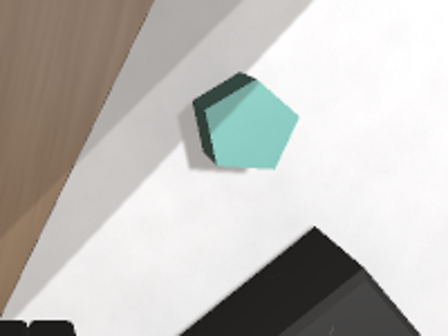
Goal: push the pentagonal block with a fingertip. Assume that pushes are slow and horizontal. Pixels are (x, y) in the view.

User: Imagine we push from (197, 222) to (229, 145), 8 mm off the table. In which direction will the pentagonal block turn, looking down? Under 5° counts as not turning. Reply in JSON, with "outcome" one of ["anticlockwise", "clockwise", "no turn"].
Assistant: {"outcome": "no turn"}
